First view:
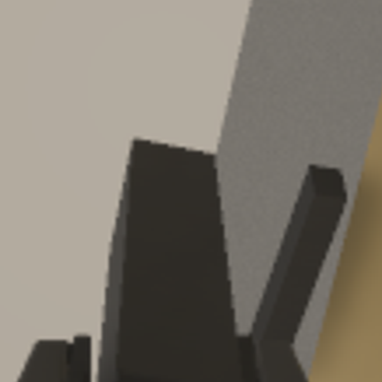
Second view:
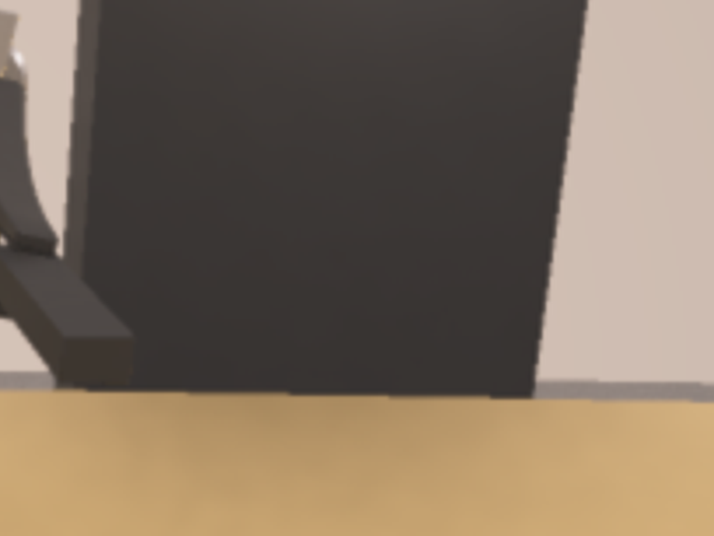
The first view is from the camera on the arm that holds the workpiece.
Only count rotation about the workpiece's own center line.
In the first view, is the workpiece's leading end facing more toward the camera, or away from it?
away

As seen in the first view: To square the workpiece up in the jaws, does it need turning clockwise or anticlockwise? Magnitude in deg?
anticlockwise, 11 degrees

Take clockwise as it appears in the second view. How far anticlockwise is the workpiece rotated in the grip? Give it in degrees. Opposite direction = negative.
11

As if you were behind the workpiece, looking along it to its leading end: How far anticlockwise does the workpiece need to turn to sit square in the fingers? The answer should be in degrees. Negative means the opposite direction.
11

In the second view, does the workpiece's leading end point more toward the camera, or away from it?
toward
